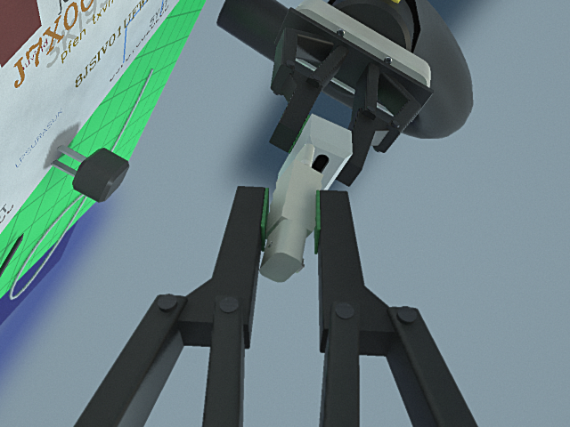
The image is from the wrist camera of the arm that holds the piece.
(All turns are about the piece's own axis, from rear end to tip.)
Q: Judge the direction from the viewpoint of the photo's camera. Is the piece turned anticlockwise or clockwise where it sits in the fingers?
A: clockwise
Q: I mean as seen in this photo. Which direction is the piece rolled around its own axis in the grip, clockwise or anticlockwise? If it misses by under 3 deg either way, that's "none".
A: clockwise
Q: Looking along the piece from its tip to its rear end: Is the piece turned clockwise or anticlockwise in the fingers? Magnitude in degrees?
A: anticlockwise, 28 deg
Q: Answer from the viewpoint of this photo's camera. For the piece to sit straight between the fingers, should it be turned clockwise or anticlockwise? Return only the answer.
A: anticlockwise
